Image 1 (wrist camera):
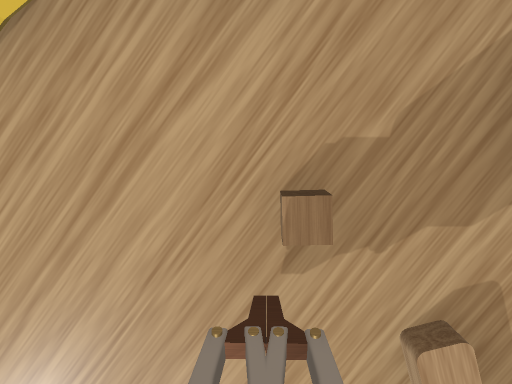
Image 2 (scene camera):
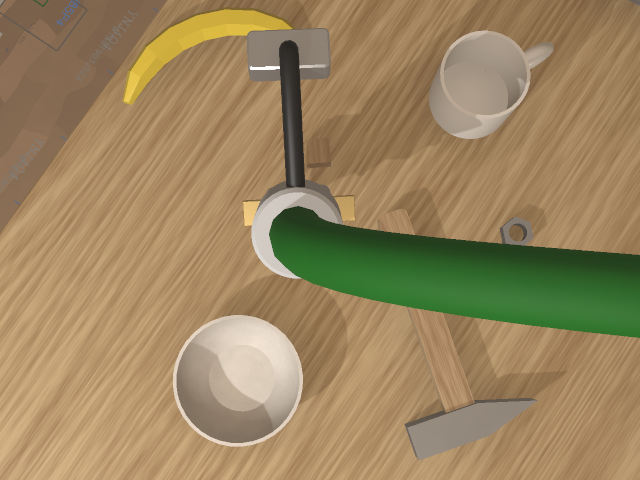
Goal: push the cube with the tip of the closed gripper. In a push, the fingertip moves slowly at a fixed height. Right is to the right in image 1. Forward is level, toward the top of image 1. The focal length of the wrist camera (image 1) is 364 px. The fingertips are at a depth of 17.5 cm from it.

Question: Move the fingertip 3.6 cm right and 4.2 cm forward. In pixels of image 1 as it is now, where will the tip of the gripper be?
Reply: (344, 217)

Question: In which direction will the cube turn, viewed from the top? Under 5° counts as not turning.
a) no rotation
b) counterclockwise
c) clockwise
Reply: b
